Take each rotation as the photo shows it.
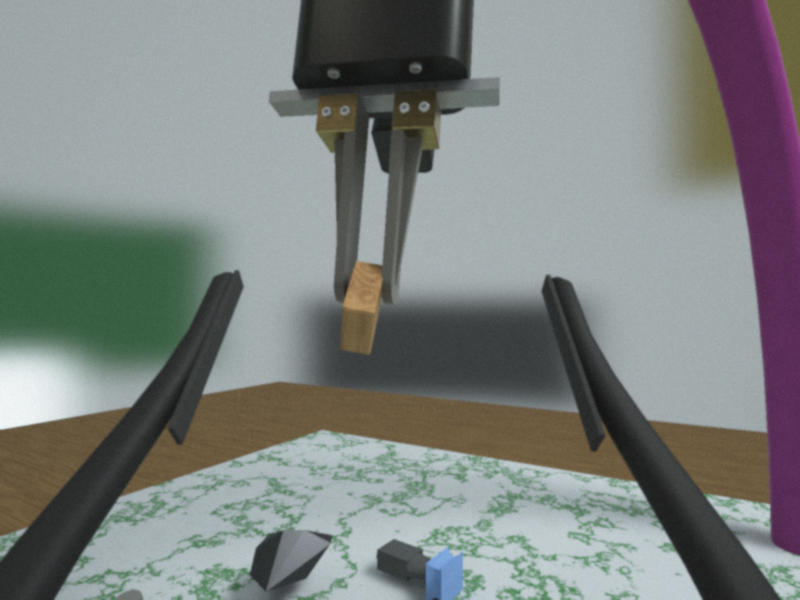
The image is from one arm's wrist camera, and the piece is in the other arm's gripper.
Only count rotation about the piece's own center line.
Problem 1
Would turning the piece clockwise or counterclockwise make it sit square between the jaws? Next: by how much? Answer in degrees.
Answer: counterclockwise, 13°
